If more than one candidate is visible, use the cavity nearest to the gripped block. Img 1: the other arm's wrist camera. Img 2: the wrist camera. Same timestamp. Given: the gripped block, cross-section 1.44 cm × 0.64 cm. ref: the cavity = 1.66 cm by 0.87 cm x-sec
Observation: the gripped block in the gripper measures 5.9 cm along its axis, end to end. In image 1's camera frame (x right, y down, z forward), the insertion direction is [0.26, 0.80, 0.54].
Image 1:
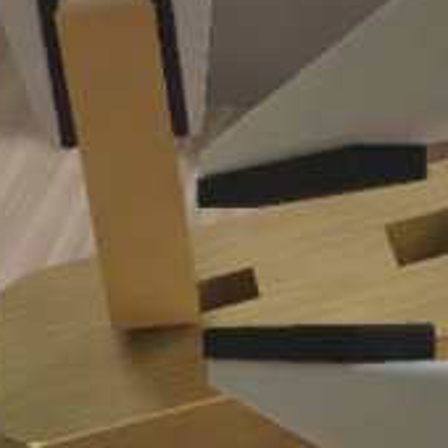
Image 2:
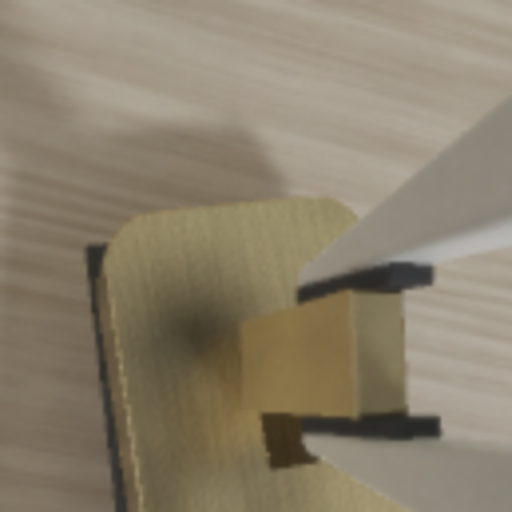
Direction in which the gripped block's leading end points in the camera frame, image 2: [-0.23, 0.08, 0.97]
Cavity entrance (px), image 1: (207, 295)
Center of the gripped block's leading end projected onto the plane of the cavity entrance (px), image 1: (157, 320)
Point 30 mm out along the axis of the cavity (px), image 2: (337, 394)
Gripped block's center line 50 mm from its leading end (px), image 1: (112, 49)
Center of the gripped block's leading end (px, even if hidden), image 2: (259, 366)
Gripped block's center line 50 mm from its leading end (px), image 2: (355, 355)

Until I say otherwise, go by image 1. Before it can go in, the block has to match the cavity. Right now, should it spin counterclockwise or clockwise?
counterclockwise
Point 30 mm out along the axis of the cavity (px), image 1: (162, 146)
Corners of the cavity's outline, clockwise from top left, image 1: (156, 292), (252, 266), (260, 297), (161, 324)

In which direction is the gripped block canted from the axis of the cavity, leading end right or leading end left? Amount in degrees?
Left, 7 degrees

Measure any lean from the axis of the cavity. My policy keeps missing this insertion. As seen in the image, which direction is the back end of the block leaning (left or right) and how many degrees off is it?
Right, 7 degrees
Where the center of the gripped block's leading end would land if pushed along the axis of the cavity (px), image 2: (258, 366)

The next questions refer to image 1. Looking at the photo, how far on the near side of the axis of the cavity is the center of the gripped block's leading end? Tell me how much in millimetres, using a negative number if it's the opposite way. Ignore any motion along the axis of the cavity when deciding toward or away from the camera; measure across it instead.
+2.6

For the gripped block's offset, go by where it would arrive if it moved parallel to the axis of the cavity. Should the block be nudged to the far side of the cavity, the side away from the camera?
Yes
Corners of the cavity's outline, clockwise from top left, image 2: (252, 371), (302, 364), (319, 462), (269, 471)
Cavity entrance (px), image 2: (286, 416)
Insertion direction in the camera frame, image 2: [-0.21, 0.20, 0.96]
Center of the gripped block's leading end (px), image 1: (156, 316)
